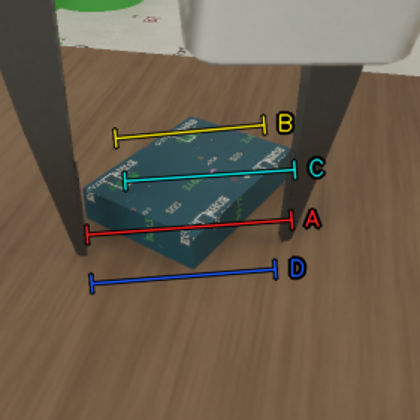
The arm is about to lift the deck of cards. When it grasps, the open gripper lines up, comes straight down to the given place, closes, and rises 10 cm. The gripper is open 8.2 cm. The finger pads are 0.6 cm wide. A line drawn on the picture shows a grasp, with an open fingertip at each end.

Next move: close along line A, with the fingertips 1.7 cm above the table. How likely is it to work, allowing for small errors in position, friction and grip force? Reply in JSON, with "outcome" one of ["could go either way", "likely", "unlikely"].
{"outcome": "unlikely"}
